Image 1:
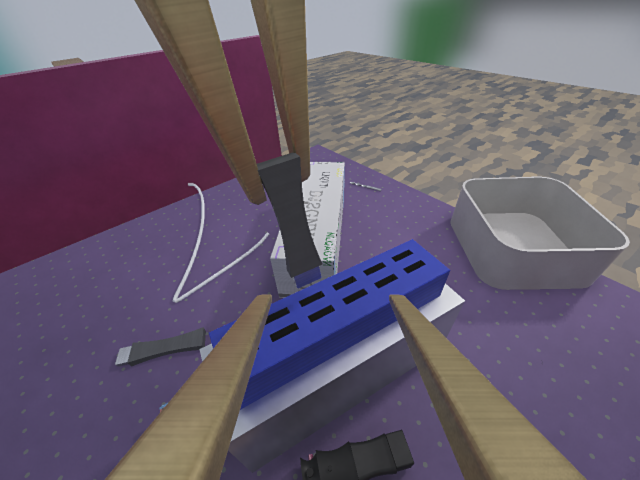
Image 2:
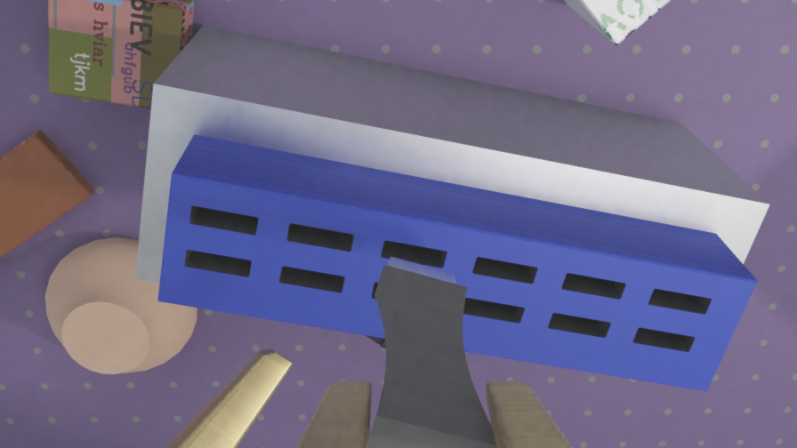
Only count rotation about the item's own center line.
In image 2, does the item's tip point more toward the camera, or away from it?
away
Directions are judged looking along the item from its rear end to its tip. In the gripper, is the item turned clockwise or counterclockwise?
clockwise
